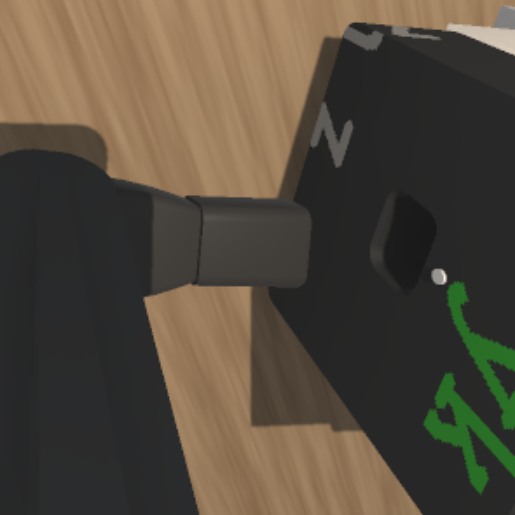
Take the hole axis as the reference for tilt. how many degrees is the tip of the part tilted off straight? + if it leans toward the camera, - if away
+2°
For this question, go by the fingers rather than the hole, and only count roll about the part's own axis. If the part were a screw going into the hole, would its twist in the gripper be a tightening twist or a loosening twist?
It would be a loosening twist of 17 degrees.
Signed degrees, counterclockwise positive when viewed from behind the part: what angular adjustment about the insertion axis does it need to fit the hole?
-17
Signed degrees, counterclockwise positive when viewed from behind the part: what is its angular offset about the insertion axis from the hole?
+17
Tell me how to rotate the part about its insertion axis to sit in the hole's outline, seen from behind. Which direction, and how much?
Clockwise, 17 degrees
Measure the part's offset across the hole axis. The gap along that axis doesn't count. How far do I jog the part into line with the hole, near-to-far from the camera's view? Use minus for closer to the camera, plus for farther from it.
-6.0 mm
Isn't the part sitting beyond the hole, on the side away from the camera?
Yes
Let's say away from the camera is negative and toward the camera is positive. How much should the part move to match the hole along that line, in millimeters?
+6.0 mm
